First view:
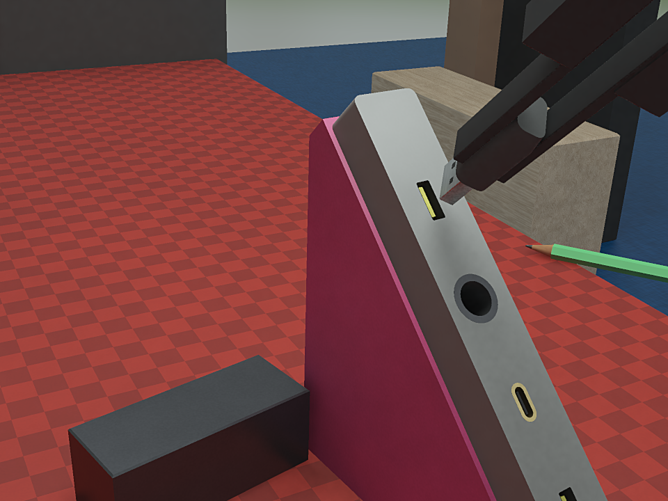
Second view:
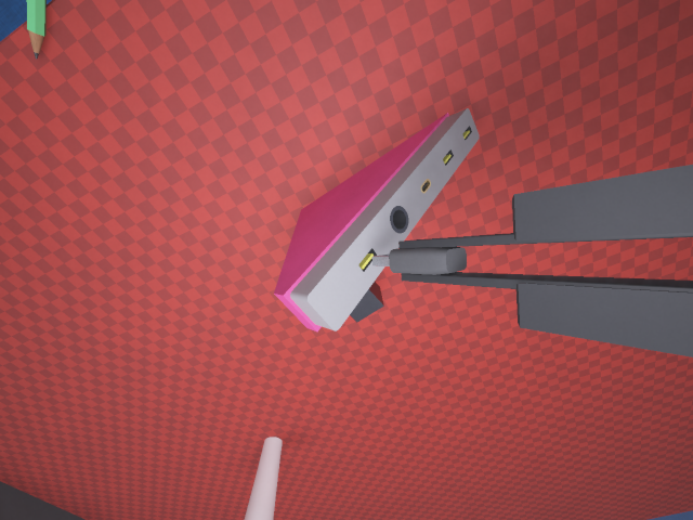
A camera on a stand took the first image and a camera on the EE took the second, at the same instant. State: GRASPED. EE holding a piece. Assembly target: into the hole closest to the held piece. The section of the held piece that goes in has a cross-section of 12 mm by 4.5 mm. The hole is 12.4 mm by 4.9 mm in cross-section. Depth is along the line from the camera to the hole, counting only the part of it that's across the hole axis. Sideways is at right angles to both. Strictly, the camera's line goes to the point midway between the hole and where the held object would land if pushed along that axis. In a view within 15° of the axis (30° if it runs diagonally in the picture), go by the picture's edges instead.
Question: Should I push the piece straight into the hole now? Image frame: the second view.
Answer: Not yet. Turn the piece 37° counterclockwise, as seen from its rear end. Then push it straight in.
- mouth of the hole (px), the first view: (430, 200)
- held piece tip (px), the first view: (448, 185)
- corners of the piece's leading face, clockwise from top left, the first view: (444, 165), (457, 171), (452, 206), (438, 199)
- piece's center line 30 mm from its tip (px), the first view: (512, 131)
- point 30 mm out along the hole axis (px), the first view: (490, 150)
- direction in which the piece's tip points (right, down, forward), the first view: [-0.44, 0.39, 0.81]
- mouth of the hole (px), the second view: (368, 259)
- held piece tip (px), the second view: (381, 259)
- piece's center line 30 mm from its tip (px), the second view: (436, 259)
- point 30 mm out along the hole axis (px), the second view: (417, 259)
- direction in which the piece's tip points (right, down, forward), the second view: [-0.60, 0.00, 0.80]
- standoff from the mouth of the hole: 9.4 mm
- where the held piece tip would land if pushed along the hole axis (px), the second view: (367, 259)
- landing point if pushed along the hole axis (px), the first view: (430, 200)
